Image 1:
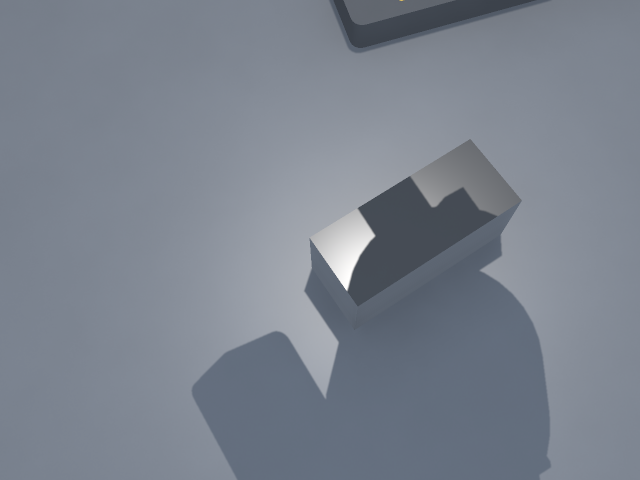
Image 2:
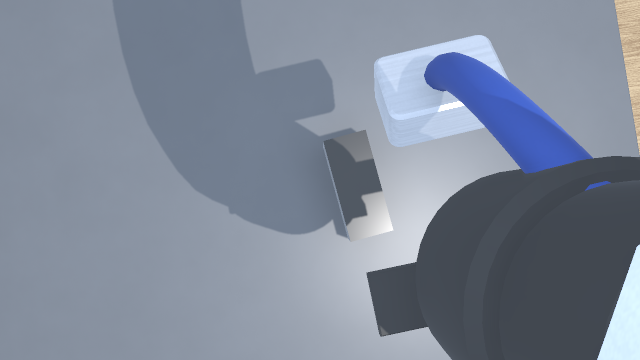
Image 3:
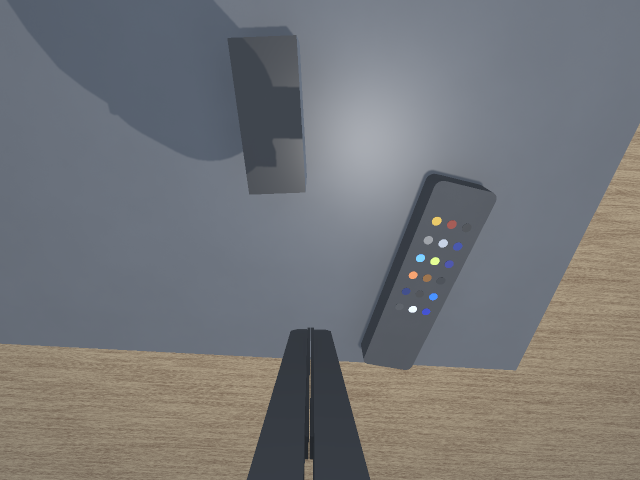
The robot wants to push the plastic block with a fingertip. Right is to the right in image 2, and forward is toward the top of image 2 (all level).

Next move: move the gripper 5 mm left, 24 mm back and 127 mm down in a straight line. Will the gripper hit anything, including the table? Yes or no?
No
